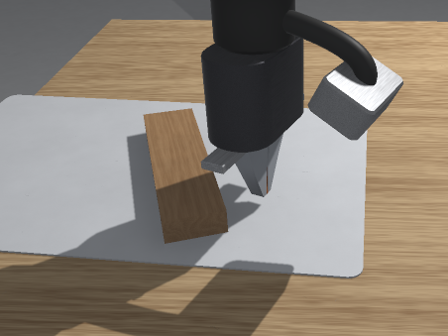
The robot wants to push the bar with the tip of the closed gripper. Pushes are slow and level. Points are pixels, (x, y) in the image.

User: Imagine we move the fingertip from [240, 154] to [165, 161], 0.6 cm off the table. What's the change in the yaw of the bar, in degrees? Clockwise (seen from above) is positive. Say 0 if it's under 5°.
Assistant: -27
